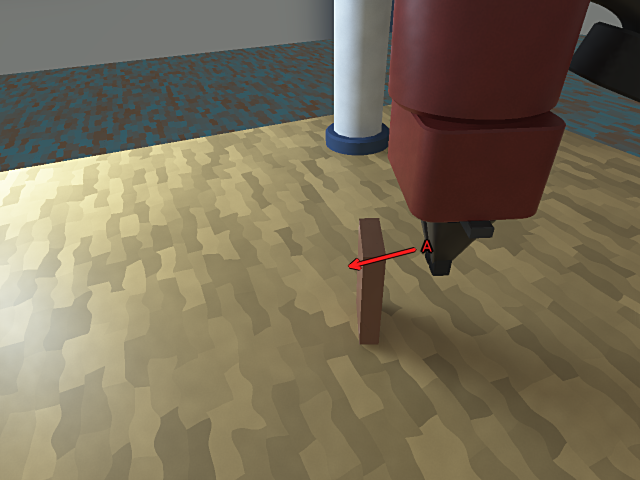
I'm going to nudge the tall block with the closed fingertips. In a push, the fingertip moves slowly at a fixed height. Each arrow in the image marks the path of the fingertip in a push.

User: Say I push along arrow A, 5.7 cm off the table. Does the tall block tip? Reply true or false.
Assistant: true
